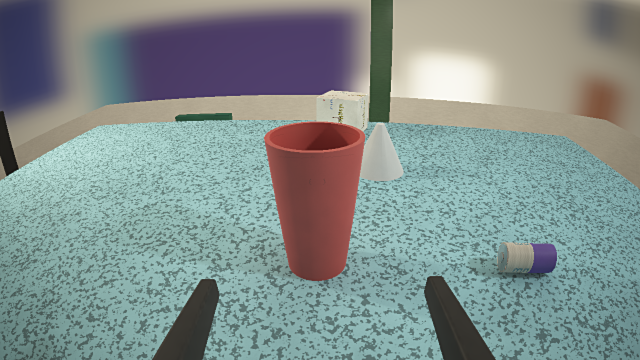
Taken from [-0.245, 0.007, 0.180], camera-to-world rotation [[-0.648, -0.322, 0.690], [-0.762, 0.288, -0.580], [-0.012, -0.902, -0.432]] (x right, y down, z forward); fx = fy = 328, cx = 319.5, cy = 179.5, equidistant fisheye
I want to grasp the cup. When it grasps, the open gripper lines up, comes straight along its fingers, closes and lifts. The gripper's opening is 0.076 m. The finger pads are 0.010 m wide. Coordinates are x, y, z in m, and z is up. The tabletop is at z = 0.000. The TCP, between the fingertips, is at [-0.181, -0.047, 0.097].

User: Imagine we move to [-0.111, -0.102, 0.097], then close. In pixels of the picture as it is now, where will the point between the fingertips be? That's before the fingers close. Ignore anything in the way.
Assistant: [316, 179]

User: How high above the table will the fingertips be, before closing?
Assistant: 0.097 m

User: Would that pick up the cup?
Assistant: No

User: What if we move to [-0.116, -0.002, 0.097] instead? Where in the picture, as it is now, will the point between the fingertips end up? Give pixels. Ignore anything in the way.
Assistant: [149, 248]

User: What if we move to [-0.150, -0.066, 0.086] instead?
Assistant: [310, 251]

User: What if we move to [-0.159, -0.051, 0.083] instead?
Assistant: [296, 280]

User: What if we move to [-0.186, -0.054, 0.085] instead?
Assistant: [345, 310]

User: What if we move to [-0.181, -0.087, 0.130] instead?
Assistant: [402, 170]

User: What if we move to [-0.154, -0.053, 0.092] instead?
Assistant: [292, 257]

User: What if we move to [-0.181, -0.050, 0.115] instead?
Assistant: [328, 245]

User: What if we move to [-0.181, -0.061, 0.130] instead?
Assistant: [354, 193]
